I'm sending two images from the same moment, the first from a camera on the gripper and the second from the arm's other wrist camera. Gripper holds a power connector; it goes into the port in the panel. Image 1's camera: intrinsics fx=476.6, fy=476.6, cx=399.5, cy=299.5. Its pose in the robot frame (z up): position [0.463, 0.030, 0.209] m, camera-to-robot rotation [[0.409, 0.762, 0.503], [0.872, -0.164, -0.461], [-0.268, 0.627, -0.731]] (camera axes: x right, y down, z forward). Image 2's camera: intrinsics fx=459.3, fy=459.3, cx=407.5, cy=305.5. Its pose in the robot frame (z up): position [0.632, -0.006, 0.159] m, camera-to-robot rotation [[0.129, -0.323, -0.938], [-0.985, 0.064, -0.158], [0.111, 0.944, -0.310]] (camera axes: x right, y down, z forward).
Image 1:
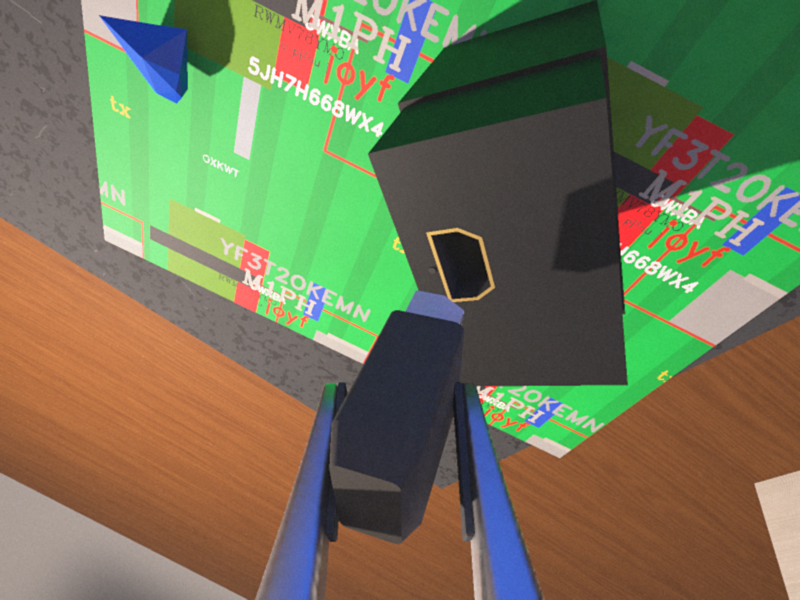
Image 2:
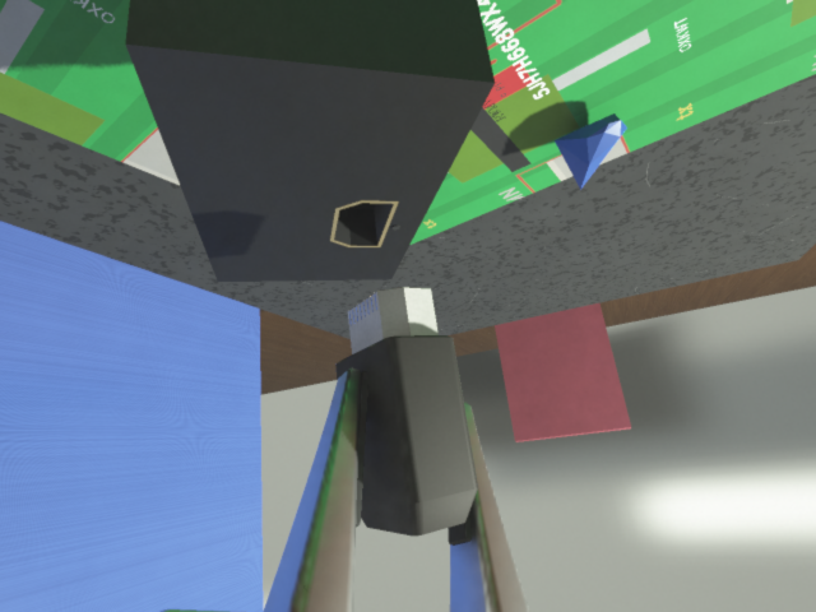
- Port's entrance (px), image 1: (463, 266)
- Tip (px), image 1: (438, 328)
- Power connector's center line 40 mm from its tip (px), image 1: (382, 468)
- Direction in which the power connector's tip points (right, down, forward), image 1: [0.32, -0.60, 0.73]
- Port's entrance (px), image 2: (361, 226)
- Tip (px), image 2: (384, 302)
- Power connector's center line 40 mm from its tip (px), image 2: (408, 484)
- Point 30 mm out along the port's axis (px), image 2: (371, 341)
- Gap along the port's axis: 21.5 mm
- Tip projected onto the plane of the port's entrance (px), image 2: (375, 220)
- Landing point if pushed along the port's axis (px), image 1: (454, 276)
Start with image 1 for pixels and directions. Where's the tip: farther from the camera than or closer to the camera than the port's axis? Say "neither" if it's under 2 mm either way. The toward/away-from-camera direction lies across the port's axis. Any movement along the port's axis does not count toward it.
Farther
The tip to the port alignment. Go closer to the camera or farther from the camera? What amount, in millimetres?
Closer, 4.3 mm
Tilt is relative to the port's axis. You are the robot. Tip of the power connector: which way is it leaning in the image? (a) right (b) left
a
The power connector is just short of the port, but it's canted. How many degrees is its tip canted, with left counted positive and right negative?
-3°
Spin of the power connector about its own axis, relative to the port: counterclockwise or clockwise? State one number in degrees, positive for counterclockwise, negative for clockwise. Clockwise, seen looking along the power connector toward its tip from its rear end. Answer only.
-18
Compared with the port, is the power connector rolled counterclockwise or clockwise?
Clockwise
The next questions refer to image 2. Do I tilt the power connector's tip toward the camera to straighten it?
No.
